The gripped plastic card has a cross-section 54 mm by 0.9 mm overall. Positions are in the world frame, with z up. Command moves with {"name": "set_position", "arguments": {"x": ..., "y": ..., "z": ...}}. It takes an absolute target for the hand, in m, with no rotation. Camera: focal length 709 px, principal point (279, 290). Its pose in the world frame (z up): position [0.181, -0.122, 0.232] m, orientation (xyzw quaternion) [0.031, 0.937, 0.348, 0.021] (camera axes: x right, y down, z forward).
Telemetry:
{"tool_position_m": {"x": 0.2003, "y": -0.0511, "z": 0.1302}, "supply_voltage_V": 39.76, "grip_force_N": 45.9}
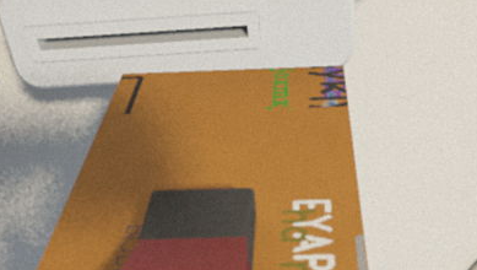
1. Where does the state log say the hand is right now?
{"x": 0.2003, "y": -0.0511, "z": 0.1302}

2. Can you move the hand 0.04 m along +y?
{"name": "set_position", "arguments": {"x": 0.2003, "y": -0.0111, "z": 0.1302}}
